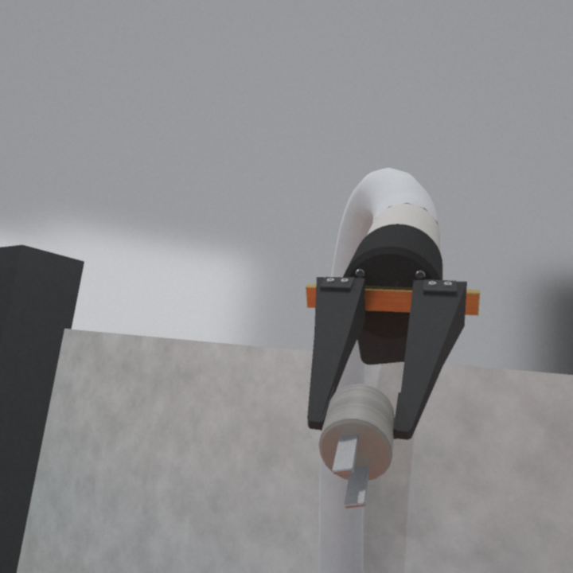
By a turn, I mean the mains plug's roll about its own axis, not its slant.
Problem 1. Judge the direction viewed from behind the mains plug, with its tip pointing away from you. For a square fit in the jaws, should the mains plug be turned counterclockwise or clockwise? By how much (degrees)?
Counterclockwise, 15°
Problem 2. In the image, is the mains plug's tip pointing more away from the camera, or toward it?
Toward
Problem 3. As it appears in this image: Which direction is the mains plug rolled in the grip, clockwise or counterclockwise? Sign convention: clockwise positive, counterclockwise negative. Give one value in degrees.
-15
